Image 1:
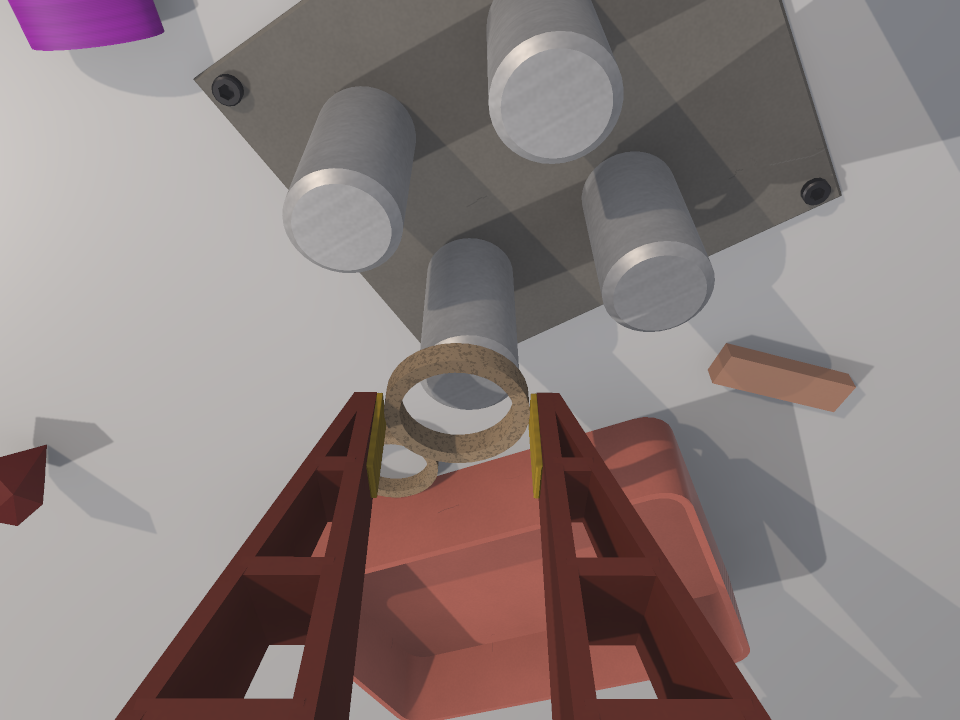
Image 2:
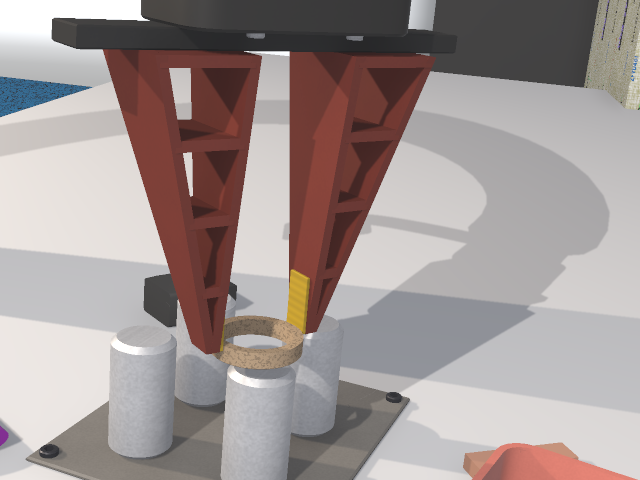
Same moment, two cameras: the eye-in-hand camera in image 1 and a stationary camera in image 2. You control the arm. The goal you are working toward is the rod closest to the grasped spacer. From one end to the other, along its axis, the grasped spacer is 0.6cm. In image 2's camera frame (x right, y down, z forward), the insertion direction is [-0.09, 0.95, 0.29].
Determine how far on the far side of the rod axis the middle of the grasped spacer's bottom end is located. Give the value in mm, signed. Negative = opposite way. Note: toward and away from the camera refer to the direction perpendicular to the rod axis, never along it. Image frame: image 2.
-0.4
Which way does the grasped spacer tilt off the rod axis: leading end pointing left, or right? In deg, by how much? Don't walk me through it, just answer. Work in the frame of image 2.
0 degrees
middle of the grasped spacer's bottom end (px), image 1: [457, 396]
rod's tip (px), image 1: [468, 380]
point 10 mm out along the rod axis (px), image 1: [468, 412]
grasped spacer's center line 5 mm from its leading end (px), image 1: [457, 413]
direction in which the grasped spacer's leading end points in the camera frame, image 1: [0.00, -0.66, 0.75]
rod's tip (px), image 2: [262, 366]
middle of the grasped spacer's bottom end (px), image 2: [255, 349]
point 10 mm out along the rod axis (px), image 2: [264, 338]
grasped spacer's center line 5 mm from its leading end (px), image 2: [256, 335]
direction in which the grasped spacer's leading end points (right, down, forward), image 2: [-0.09, 0.95, 0.29]
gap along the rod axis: 6.2 mm
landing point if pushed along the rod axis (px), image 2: [254, 366]
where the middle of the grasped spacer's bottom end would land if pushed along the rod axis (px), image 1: [458, 376]
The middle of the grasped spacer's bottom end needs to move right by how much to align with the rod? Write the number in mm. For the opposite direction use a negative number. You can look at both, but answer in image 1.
2.3
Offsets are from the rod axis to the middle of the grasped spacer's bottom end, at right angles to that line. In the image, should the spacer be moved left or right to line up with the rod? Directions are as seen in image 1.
Right
